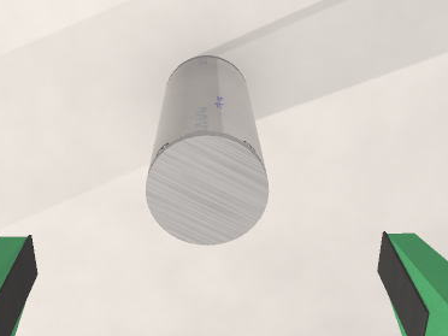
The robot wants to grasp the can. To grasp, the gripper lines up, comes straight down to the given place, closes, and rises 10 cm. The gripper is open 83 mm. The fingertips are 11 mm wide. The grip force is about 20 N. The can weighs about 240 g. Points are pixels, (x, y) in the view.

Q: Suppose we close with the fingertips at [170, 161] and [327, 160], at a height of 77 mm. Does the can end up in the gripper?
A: No
